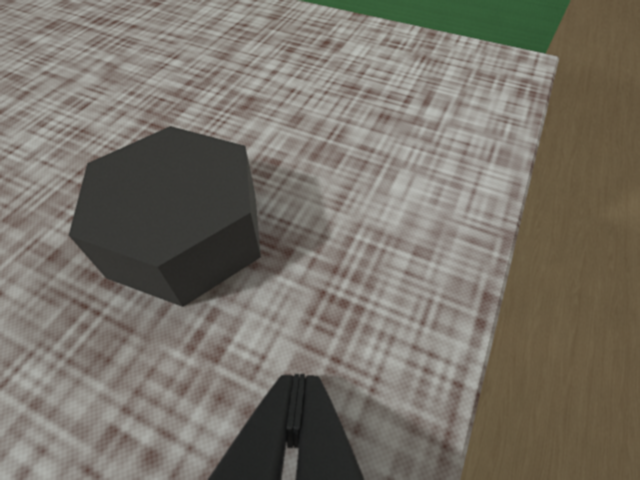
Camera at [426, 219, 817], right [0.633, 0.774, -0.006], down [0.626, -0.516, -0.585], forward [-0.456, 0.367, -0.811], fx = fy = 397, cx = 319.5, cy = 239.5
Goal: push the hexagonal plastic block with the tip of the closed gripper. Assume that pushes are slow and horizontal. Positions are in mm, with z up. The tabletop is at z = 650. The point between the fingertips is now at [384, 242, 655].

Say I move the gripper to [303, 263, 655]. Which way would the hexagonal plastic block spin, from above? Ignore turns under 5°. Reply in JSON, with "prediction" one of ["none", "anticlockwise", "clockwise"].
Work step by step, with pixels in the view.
The push goes from [299, 382] to [236, 229].
In the view, it goes mostly up.
The center of mass is at [176, 211]. Projected to the push's height, it's at [183, 226].
The push's line passes right of the center of mass.
Pushing up, right of the center of mass, turns it counterclockwise.
Answer: {"prediction": "anticlockwise"}

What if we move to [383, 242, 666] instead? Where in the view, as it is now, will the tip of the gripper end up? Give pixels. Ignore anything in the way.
[297, 371]
